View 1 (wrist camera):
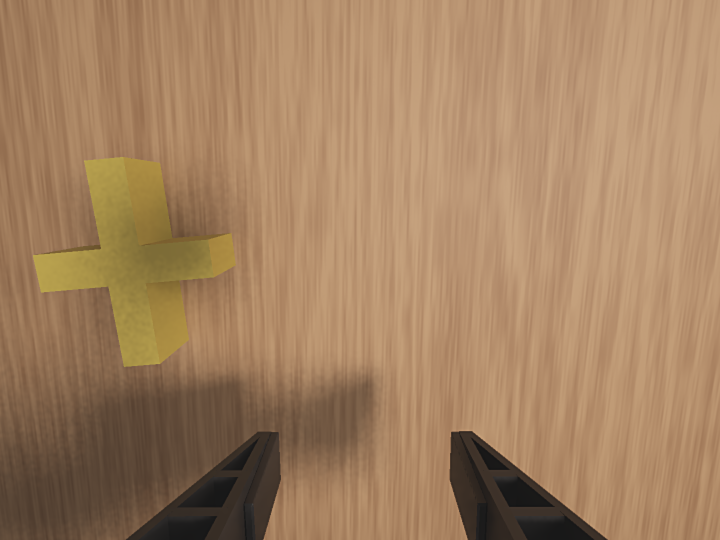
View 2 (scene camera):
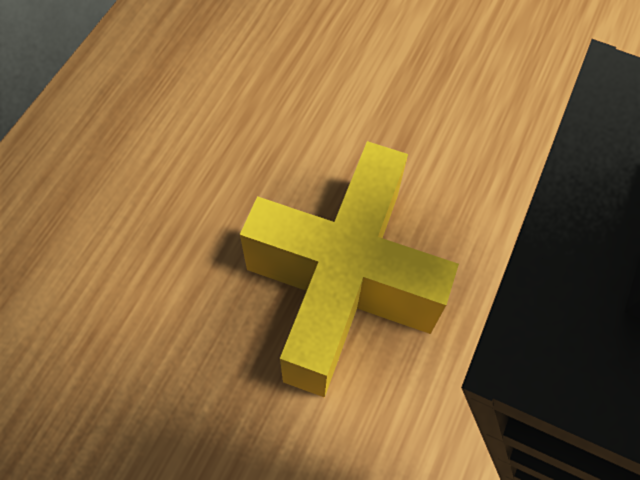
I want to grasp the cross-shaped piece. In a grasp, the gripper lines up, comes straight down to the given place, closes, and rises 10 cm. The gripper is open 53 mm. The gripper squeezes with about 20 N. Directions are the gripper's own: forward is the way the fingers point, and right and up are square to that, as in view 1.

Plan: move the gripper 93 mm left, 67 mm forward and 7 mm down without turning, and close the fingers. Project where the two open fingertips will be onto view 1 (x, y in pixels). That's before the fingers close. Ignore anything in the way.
(111, 384) and (223, 383)

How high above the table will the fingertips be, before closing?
9 mm

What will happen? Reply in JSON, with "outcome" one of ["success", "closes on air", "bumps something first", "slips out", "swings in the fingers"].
{"outcome": "closes on air"}

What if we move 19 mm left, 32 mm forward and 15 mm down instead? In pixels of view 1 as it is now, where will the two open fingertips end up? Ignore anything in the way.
(248, 443) and (383, 442)

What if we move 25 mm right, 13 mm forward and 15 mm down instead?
(361, 472) and (514, 472)
